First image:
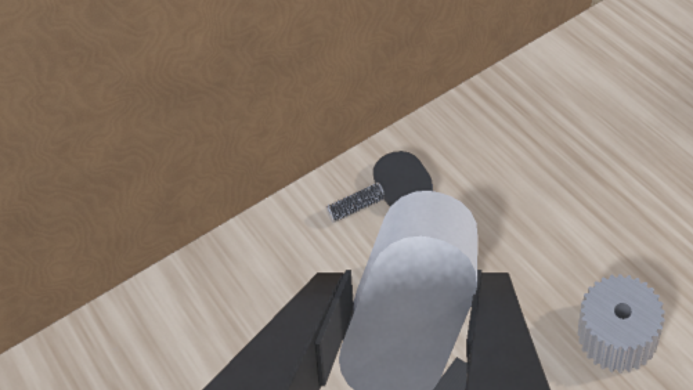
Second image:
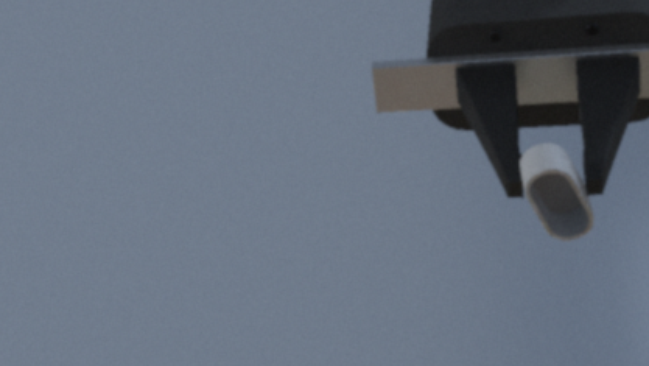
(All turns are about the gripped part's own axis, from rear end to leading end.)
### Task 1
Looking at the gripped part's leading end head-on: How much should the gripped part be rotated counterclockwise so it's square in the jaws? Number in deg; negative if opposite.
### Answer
-22

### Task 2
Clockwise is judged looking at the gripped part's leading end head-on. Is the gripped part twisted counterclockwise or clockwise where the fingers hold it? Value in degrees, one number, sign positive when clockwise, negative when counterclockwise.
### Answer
-22

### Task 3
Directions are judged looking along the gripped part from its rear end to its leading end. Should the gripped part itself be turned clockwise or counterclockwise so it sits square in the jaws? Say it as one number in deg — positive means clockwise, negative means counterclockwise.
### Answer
-22
